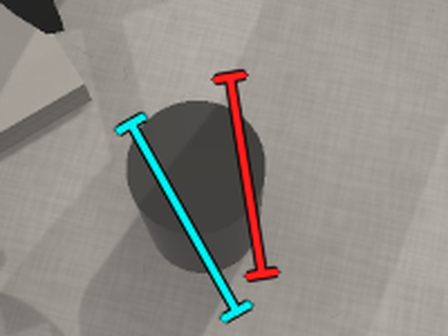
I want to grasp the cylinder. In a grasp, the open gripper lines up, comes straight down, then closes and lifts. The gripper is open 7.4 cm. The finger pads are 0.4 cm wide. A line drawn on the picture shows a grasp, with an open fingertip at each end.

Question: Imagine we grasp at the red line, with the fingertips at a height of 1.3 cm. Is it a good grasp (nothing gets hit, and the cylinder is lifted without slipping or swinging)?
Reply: No.
